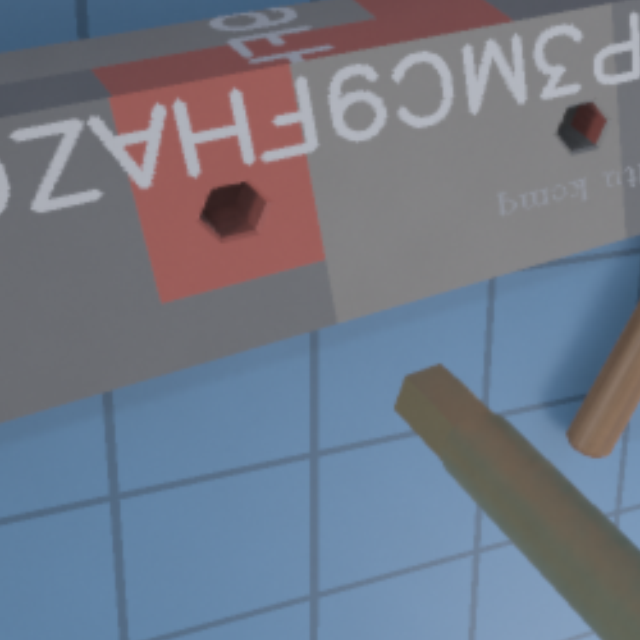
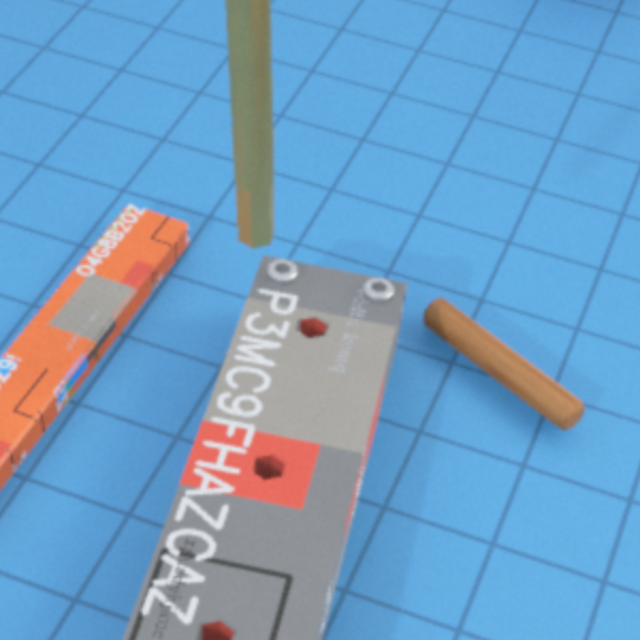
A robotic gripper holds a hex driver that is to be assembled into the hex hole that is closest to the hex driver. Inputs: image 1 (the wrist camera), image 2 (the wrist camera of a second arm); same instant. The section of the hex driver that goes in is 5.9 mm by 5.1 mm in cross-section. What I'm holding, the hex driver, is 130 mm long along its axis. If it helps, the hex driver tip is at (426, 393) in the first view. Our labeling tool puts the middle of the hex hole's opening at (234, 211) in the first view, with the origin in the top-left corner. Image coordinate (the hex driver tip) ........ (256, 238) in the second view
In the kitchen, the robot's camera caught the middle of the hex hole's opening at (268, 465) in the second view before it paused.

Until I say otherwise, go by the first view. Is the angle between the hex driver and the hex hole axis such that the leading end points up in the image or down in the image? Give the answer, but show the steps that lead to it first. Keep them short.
Leading end at (426, 393)
30 mm back along its center line: (601, 573)
If it were straight, that would be at (602, 595)
The difference has a component of 20.6 px up in the image
At about 10.34 px/mm, that's 20.6 / 10.34 = 2.0 mm
Its back end leans asin(2.0 / 30) = 4° that way, so its leading end points down in the image
=> down

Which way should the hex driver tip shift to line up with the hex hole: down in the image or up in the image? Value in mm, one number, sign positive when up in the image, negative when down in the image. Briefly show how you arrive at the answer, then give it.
Leading end at (426, 393), hex hole at (234, 211)
Gap along the axis ≈ 48.3 mm
Pushed straight in, it lands at (235, 173)
Its miss has a component of 35.8 px up in the image
Scale that way ≈ 8.73 px/mm
Offset = 35.8 / 8.73 = 4.1 mm
=> -4.1

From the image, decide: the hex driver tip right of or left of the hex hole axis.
right
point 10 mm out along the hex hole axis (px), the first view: (267, 250)
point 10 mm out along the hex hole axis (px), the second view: (270, 427)
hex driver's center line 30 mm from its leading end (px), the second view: (249, 41)
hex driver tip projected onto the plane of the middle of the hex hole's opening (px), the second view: (247, 458)
